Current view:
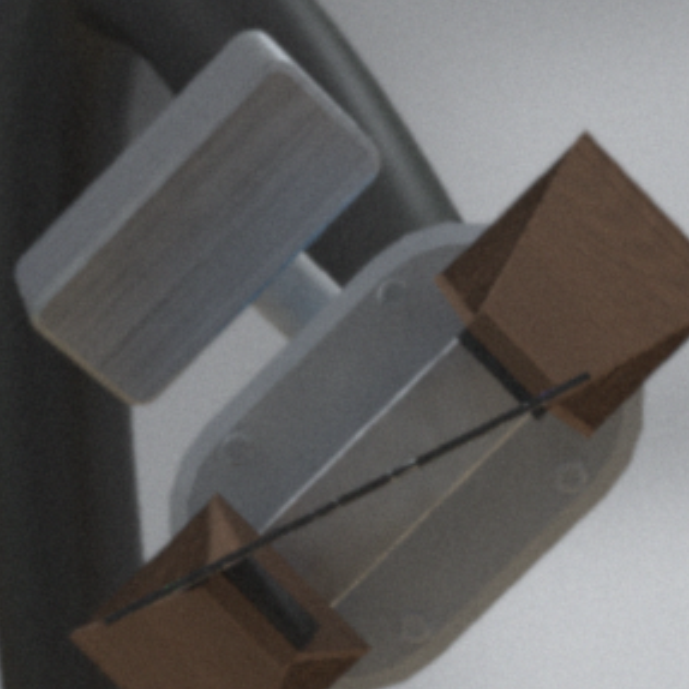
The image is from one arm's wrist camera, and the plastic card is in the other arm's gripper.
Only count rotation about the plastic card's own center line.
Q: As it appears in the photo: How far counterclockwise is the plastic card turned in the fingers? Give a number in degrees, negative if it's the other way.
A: -17
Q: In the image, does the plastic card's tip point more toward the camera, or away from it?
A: toward
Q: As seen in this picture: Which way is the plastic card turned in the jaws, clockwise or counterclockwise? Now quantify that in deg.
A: clockwise, 17°
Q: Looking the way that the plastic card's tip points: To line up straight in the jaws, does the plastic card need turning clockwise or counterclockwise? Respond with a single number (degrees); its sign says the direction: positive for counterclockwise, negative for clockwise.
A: -17
